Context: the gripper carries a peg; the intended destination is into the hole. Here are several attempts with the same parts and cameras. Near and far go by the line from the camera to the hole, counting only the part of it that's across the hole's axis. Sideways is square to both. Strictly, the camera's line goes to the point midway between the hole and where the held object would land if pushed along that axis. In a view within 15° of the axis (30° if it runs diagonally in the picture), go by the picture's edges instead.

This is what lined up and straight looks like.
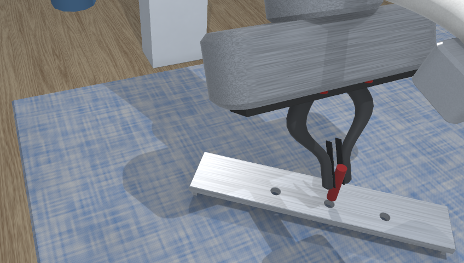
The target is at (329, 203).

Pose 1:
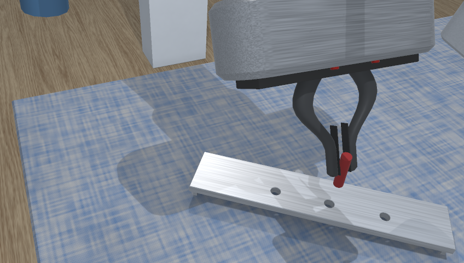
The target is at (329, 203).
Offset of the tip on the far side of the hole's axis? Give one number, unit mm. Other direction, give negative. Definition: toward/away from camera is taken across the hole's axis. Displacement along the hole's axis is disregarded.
0.7

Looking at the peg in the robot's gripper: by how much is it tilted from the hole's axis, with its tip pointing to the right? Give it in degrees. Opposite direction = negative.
1
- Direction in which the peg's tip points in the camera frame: [0.02, 0.66, 0.75]

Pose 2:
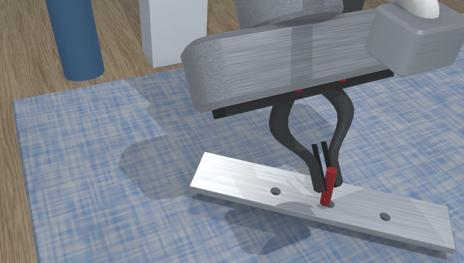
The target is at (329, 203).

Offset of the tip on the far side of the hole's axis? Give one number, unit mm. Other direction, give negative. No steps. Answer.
-3.6

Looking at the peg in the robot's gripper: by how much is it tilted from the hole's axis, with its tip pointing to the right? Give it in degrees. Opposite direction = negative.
5
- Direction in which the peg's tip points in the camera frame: [-0.03, 0.82, 0.57]

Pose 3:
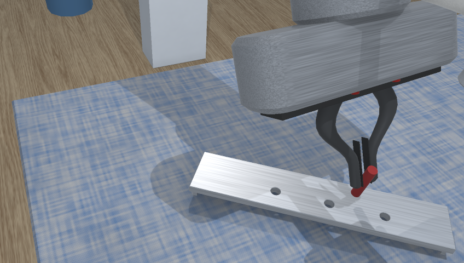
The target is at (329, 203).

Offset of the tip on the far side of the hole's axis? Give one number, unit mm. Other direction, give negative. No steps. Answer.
11.9

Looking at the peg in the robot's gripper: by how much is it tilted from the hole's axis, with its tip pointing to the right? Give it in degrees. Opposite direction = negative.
-8
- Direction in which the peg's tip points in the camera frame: [-0.14, 0.62, 0.77]

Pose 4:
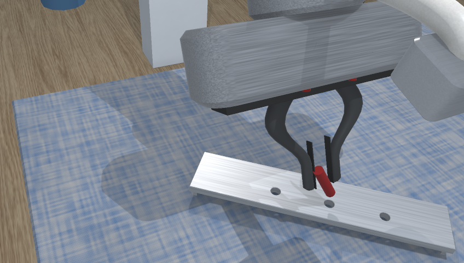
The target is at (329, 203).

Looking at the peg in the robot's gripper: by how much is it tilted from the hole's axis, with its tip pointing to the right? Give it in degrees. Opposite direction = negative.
23
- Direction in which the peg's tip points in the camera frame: [0.43, 0.59, 0.69]

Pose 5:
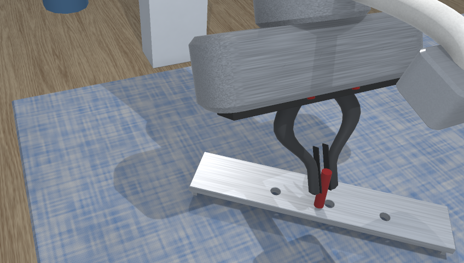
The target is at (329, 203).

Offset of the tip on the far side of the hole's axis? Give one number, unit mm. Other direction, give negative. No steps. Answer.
-7.2

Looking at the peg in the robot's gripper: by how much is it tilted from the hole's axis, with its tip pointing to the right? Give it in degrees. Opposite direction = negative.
3
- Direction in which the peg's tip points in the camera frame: [-0.07, 0.84, 0.55]

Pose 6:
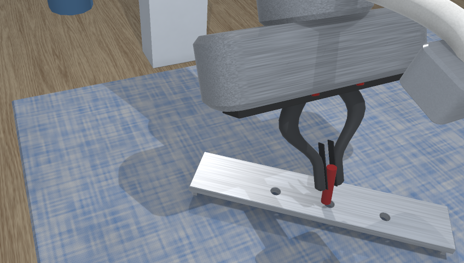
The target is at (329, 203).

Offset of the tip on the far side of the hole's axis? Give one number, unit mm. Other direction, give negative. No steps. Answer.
-2.9

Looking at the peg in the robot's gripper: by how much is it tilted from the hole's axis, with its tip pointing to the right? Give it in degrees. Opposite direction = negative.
7
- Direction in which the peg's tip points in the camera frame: [-0.01, 0.85, 0.53]

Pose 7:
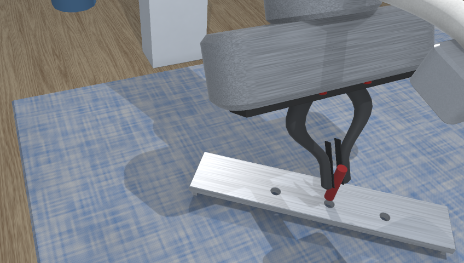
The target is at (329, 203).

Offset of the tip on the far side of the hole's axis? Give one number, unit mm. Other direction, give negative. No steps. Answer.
0.9

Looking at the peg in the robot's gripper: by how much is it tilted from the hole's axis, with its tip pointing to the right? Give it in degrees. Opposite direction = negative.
-4
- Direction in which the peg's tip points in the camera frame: [-0.14, 0.74, 0.66]
